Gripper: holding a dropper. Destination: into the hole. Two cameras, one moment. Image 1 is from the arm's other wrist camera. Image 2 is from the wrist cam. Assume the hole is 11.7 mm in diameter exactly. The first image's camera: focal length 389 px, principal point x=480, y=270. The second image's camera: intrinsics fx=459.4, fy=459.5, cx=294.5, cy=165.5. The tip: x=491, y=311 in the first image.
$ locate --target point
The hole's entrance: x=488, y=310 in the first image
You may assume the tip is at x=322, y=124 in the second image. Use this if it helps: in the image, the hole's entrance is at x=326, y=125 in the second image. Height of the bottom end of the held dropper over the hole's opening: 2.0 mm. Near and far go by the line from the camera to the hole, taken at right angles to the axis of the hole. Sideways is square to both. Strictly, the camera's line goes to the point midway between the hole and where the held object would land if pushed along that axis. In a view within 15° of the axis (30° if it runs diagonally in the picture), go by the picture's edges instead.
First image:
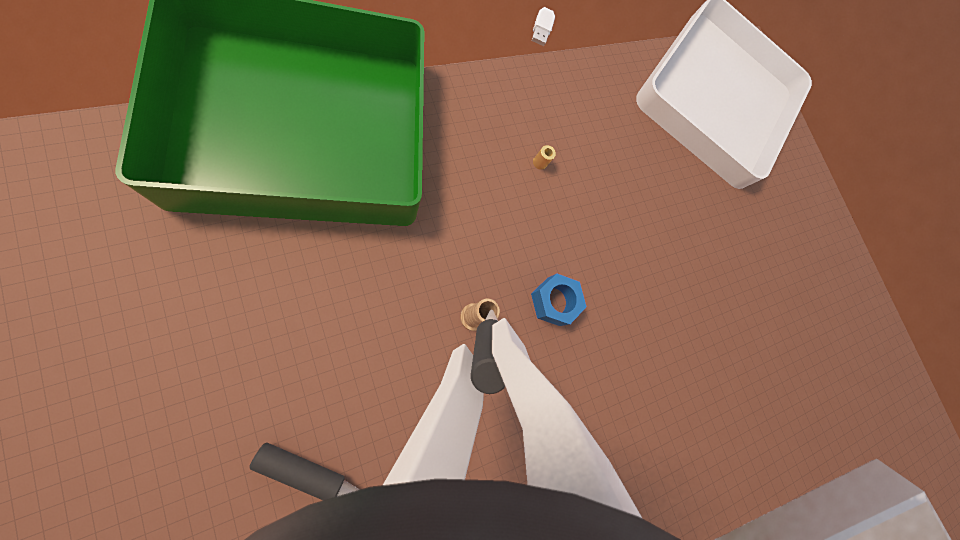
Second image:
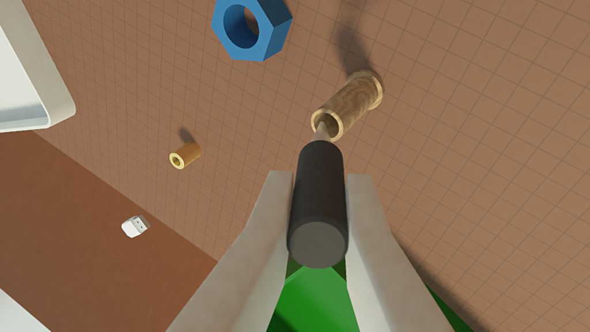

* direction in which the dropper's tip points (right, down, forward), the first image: [0.04, -0.19, 0.98]
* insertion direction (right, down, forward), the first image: [-0.24, 0.21, 0.95]
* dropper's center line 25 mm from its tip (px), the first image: x=491, y=325
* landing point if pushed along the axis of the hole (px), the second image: x=324, y=122
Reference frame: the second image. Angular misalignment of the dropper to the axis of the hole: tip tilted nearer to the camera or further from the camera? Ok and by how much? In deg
further, 25 degrees
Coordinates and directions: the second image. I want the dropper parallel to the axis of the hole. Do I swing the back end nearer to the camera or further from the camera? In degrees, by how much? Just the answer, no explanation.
further, 25 degrees
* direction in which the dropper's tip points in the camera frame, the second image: [0.07, -0.41, 0.91]
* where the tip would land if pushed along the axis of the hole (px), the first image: x=490, y=311
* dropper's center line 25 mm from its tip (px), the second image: x=321, y=147
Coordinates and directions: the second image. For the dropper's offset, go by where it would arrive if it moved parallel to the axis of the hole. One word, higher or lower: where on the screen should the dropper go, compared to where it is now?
lower
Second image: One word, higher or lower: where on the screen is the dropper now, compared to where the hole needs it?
higher
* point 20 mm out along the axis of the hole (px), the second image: x=301, y=148
